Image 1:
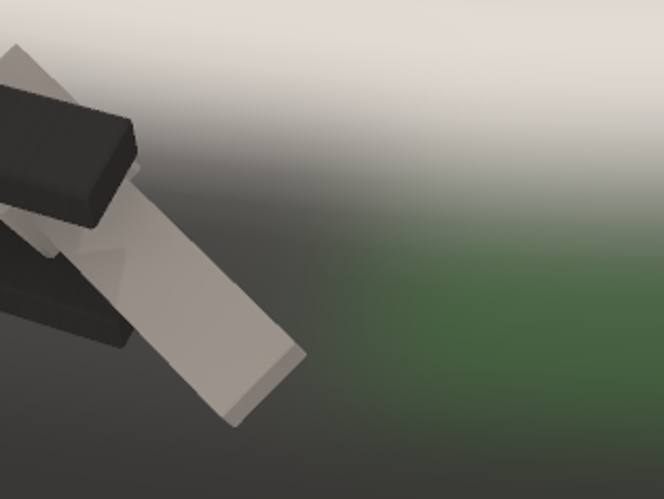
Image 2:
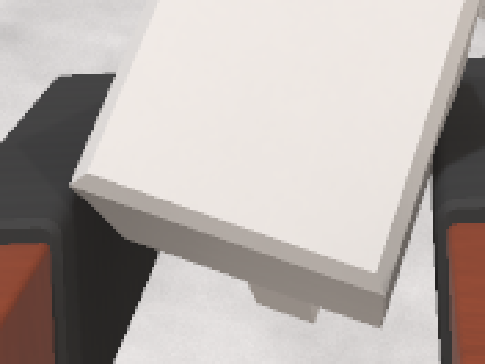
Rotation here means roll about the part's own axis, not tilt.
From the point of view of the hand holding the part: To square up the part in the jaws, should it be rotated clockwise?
no

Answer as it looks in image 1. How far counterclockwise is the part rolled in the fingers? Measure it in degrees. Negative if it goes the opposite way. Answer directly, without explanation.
+21

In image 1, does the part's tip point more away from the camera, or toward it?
toward

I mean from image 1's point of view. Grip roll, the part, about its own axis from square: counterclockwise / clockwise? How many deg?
counterclockwise, 21 deg

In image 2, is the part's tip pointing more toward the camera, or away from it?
away
